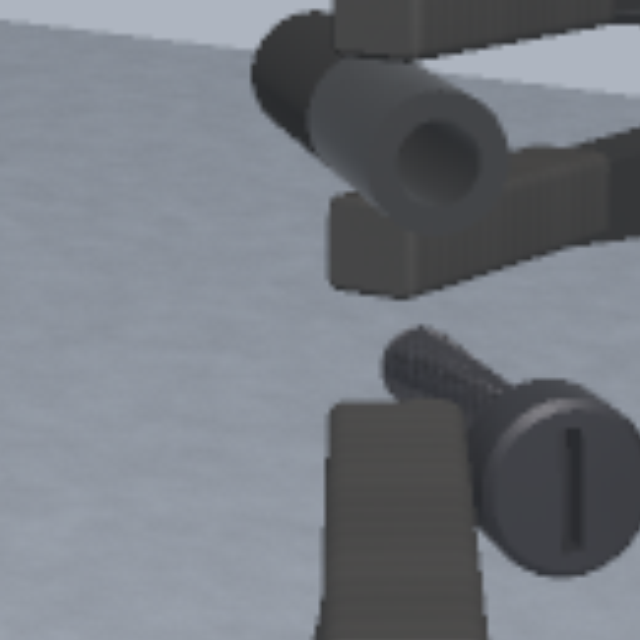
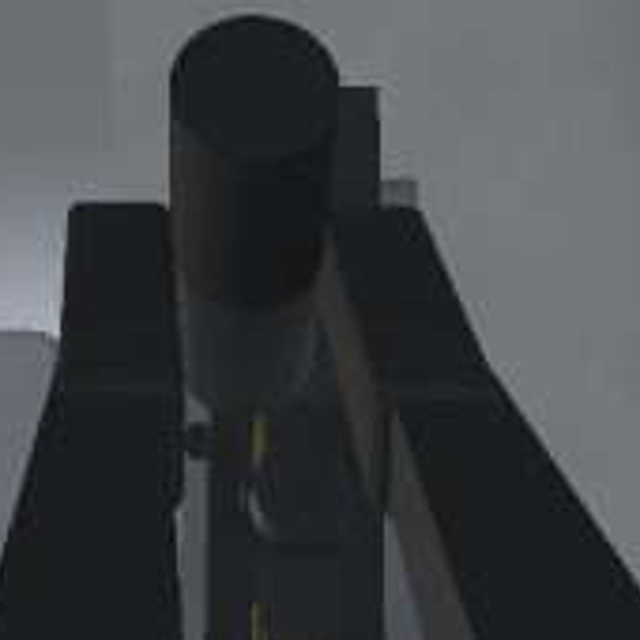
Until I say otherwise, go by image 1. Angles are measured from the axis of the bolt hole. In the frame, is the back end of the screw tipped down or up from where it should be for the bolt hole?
up
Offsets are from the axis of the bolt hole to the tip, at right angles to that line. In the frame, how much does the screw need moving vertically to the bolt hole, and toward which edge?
7.5 mm, toward the top edge
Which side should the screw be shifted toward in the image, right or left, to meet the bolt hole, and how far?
Right, 7.9 mm
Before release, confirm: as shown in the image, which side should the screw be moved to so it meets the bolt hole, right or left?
Right
